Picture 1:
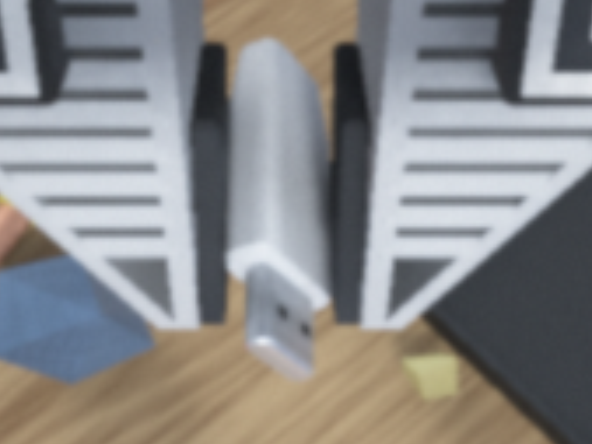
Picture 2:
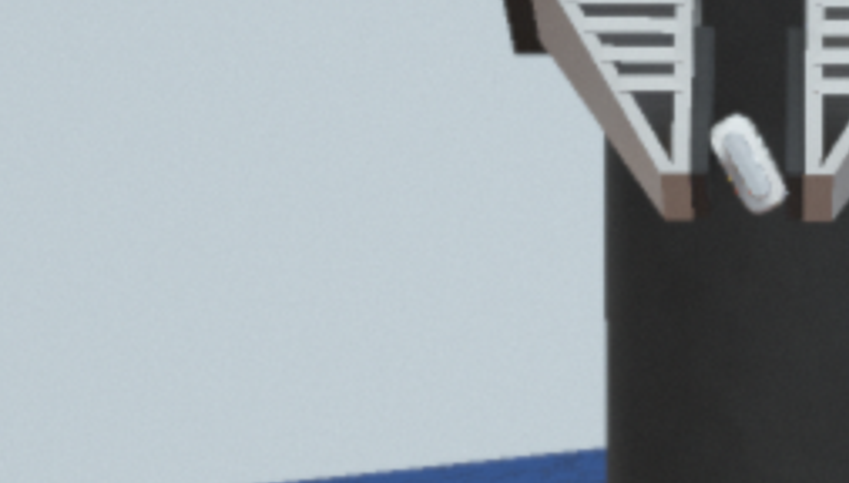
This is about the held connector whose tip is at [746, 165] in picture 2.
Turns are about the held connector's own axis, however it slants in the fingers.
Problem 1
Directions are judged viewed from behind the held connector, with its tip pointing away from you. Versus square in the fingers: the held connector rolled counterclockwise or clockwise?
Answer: clockwise
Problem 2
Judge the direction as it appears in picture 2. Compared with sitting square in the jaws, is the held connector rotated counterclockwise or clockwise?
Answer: counterclockwise
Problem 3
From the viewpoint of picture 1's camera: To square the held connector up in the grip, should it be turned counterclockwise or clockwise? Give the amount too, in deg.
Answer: clockwise, 30 degrees
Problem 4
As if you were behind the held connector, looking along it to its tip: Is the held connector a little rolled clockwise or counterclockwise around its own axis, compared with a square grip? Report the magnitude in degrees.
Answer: clockwise, 30 degrees
